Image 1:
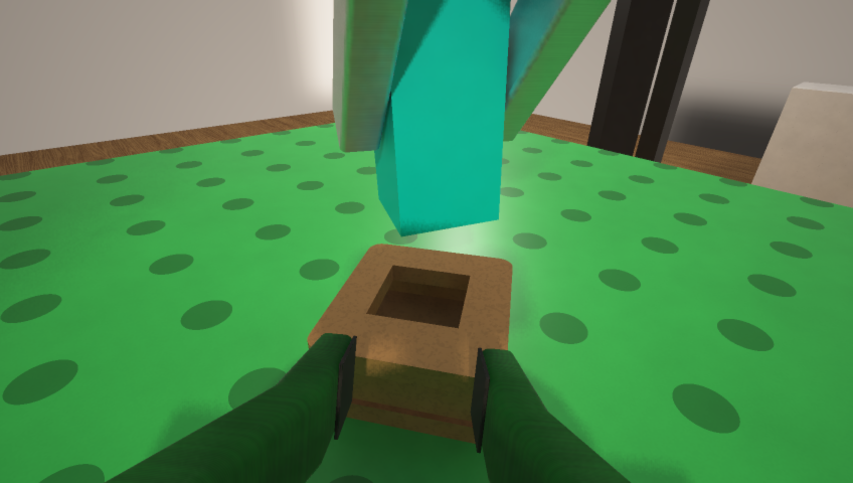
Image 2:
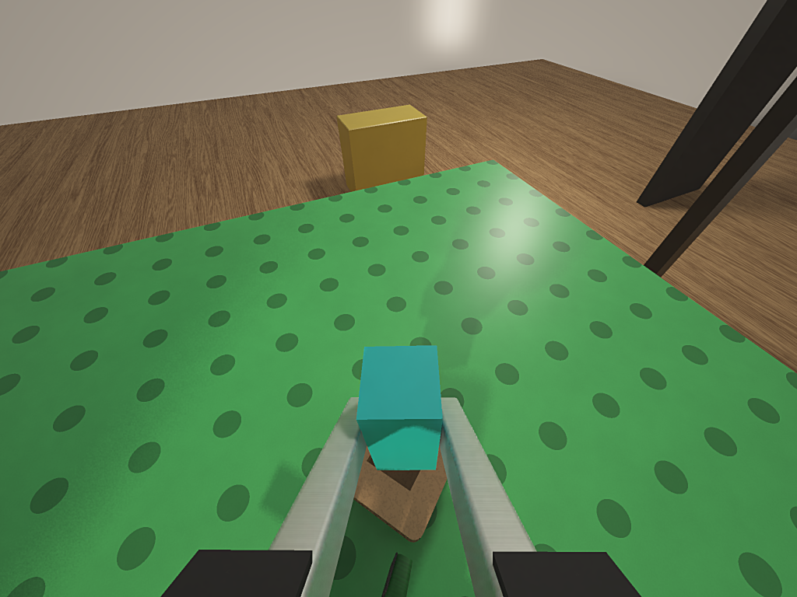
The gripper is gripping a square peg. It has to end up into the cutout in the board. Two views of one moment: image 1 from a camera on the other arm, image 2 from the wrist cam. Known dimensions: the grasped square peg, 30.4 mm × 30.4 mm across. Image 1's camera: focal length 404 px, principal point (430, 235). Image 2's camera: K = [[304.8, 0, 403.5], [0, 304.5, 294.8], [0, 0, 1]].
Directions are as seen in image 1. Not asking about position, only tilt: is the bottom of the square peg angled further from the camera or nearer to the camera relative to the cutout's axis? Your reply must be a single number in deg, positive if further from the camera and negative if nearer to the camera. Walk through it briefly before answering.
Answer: If it were straight, the square peg would be seen about 66° from end-on
It's seen about 66° from end-on
Its upper end leans 66 - 66 = 0°
So: 0

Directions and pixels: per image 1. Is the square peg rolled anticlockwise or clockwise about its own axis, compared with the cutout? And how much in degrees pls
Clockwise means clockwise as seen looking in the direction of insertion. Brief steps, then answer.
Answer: Across its bottom, its midline runs from (388, 215) to (477, 201)
Matched to the cutout, that would run from (389, 205) to (481, 211)
So it's rolled about 30° anticlockwise
So: anticlockwise, 30°

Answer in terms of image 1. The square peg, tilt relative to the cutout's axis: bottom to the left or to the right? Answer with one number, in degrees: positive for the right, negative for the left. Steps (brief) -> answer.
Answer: Bottom at (434, 208)
50 mm back along its center line: (430, 35)
If it were straight, that would be at (440, 35)
The difference has a component of 9.8 px to the left
At about 3.77 px/mm, that's 9.8 / 3.77 = 2.6 mm
Its upper end leans asin(2.6 / 50) = 3° that way, so its bottom points to the right
So: 3

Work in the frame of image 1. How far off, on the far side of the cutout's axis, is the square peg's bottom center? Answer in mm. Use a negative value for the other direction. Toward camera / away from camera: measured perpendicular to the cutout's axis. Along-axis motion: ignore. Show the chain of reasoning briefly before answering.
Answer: Image 1: bottom at (434, 208), cutout at (422, 293)
Image 2: bottom at (406, 439), cutout at (401, 451)
Let g be the gap along the axis, d the offset away from image 1's camera, and s the offset to the right in image 1
s ≈ 3.7 mm
In image 1 it looks 27.1 mm out along the axis: 0.81 g + 0.59 d - 0.01 s = 27.1
In image 2 it looks 6.0 mm out along the axis: 0.24 g + 0.91 d - 0.34 s = 6.0
Solving: g = 34.3 mm, d = -1.1 mm
So: -1.1

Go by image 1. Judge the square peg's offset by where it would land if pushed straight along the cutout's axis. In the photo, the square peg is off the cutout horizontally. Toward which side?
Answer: The right side

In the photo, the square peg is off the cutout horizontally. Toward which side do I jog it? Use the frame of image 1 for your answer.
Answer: The left side

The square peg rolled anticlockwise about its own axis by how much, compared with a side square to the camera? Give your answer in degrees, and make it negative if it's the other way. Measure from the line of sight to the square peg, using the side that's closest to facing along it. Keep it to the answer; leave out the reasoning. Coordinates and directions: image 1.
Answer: 18
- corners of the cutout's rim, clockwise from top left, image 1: (392, 265), (470, 275), (458, 328), (366, 313)
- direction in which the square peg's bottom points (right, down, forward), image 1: [0.03, 0.89, 0.46]
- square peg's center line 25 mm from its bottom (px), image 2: (404, 422)
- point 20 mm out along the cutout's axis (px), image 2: (400, 442)
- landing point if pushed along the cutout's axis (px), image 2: (405, 455)
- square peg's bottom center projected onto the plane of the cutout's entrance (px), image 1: (432, 295)

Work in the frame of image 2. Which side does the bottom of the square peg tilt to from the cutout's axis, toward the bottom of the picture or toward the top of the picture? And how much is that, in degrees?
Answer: down, 2°

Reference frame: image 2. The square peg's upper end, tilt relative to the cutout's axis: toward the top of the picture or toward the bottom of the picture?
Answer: up
